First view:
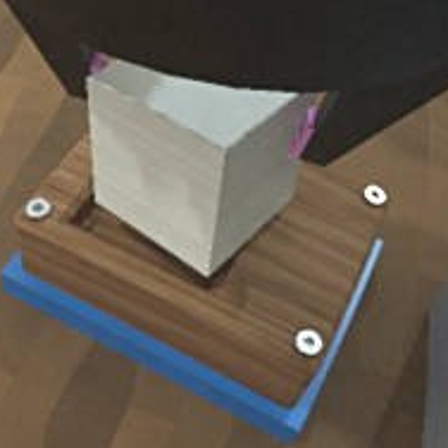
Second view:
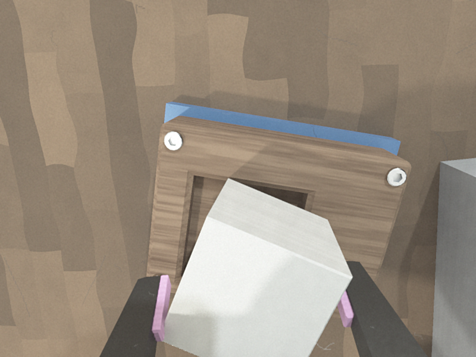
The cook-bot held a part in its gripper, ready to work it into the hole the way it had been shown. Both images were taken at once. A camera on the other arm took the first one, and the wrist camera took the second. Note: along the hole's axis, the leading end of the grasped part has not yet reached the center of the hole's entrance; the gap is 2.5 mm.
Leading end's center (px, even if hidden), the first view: [195, 199]
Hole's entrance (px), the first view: [174, 197]
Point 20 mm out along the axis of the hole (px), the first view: [182, 145]
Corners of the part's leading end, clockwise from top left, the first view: [98, 202], [184, 137], [289, 199], [206, 276]
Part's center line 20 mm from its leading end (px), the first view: [200, 142]
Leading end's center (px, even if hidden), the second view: [257, 243]
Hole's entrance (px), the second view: [241, 239]
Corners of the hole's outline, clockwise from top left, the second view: [192, 176], [309, 195], [286, 295], [179, 279]
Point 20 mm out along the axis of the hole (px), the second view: [240, 267]
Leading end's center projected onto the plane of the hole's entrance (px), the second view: [257, 240]
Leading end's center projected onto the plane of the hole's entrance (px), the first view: [194, 205]
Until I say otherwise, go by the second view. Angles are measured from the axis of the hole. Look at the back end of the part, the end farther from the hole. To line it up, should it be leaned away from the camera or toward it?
Away
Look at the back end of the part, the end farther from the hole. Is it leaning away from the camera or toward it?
Toward it
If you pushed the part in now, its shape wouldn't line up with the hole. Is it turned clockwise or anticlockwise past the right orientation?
It's turned clockwise past it.
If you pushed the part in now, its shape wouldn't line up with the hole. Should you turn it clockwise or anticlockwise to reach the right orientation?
Turn it anticlockwise.
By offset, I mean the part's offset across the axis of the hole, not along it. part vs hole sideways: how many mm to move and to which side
6 mm, left
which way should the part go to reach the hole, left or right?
left
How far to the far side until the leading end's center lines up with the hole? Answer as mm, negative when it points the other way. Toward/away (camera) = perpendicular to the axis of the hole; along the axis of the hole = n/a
-1
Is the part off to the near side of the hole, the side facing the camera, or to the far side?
far
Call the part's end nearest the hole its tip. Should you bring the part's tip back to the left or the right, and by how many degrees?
The left, 4°
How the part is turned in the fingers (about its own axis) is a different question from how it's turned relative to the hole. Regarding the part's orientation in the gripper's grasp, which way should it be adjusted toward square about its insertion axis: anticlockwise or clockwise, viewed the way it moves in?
Anticlockwise
